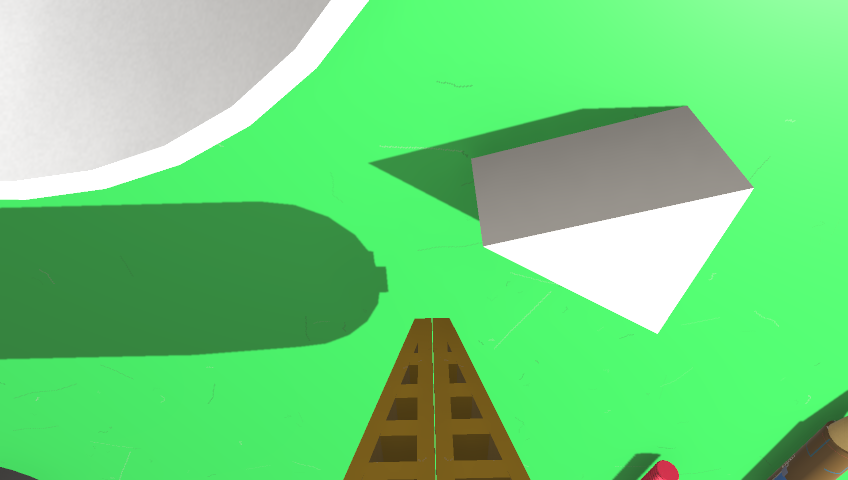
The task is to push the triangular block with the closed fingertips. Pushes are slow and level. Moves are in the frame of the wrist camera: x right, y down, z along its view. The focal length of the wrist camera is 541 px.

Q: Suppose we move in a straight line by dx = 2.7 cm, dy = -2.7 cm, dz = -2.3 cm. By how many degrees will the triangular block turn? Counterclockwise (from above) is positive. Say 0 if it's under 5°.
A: -34

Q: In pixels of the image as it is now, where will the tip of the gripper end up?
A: (560, 235)

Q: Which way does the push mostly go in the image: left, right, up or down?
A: right

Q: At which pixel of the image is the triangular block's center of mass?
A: (608, 213)

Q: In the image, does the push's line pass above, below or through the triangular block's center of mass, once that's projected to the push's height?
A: Above it
